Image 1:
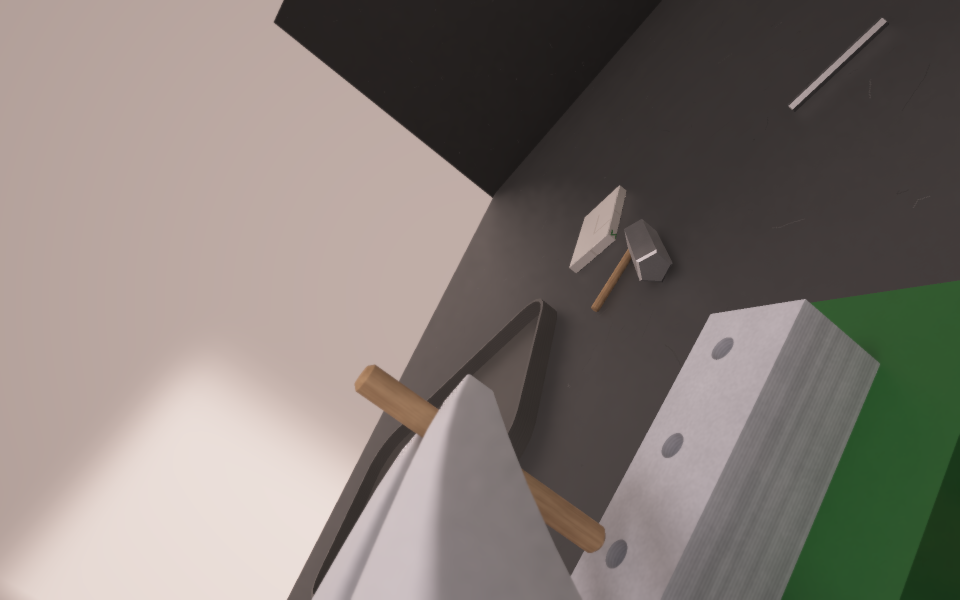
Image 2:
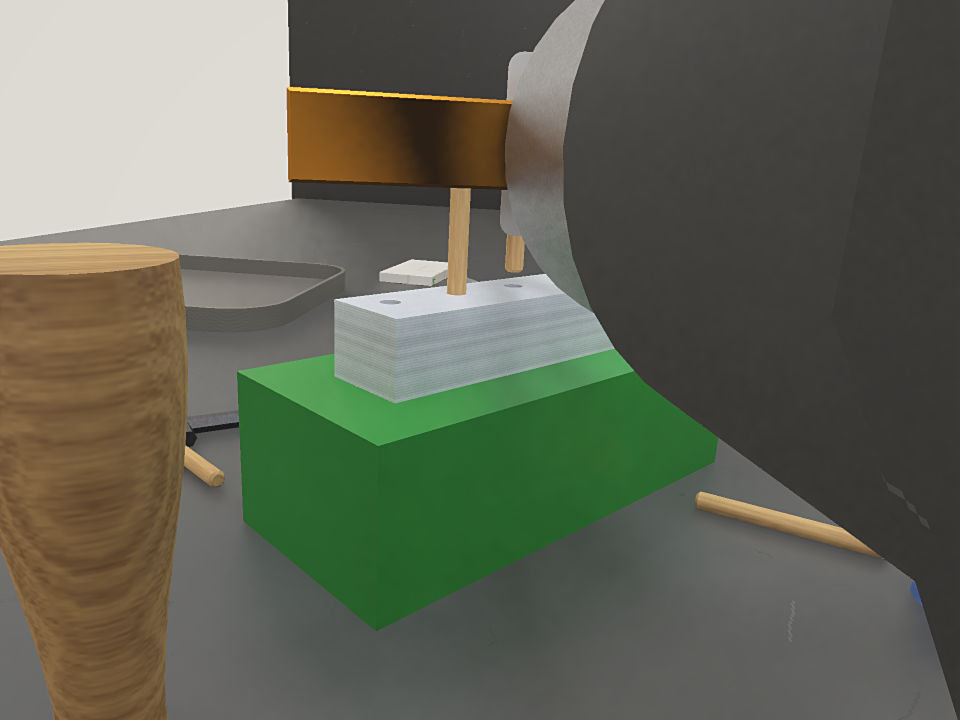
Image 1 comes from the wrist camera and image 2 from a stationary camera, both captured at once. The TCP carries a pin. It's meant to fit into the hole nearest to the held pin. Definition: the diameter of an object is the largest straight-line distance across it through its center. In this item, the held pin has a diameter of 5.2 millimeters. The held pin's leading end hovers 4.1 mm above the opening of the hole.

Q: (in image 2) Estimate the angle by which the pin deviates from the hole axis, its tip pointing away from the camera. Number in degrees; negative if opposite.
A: 0
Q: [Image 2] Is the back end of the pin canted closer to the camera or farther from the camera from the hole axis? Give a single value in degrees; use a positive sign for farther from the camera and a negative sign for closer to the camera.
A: 0
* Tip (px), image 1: (598, 541)
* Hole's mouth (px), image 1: (616, 553)
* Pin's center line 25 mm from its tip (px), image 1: (485, 462)
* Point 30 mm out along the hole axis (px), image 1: (481, 460)
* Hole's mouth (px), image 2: (513, 285)
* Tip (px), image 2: (513, 271)
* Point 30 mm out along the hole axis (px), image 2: (519, 178)
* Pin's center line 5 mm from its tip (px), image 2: (514, 254)
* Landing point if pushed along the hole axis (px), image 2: (512, 285)
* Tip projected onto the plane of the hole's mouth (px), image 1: (615, 553)
